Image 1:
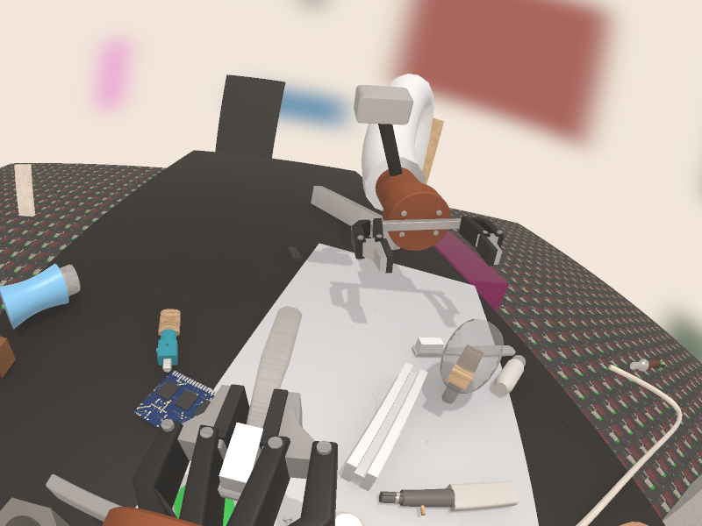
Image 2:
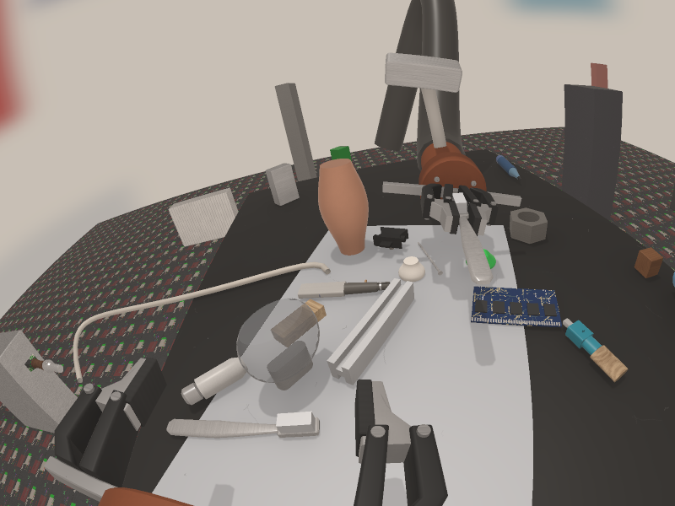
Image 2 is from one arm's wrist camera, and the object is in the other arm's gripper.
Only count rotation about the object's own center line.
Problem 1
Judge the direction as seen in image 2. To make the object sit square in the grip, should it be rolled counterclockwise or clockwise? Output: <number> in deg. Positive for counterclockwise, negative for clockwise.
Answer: -10
